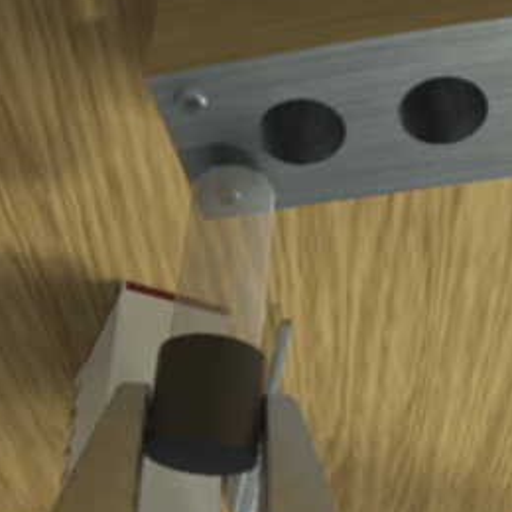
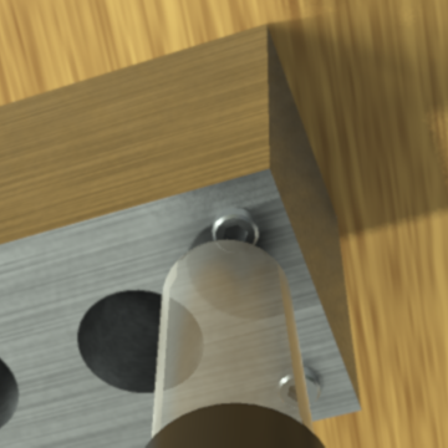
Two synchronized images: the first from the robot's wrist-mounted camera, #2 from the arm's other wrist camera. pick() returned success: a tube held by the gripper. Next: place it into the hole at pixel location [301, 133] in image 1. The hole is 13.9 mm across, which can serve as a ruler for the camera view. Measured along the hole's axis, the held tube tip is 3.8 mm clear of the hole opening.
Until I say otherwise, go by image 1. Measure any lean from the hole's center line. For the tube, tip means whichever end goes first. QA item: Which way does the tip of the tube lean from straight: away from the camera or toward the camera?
The tip leans 8.0° toward the camera.

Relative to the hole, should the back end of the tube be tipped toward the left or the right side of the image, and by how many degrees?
Toward the right side, 3.6 degrees

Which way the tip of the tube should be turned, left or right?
It should be turned to the left.

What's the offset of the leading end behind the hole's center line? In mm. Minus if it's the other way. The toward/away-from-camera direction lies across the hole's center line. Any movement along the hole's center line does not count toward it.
8.6

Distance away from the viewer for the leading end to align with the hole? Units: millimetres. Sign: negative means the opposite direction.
-8.6

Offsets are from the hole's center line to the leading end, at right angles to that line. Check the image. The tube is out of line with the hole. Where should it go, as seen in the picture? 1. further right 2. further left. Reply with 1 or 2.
1

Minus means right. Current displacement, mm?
10.3 mm

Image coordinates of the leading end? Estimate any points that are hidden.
x=234, y=187

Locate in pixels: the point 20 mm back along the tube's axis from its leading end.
x=220, y=298

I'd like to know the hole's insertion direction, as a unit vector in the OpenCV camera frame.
[0.05, -0.78, 0.62]

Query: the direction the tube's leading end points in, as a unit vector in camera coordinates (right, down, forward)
[0.11, -0.86, 0.50]

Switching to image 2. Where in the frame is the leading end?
x=226, y=294

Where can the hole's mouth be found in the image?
x=140, y=342

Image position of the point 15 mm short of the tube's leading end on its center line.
x=230, y=379

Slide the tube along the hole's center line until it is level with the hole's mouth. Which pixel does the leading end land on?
x=227, y=272

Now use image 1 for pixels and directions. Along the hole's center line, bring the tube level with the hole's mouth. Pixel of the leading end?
x=235, y=171
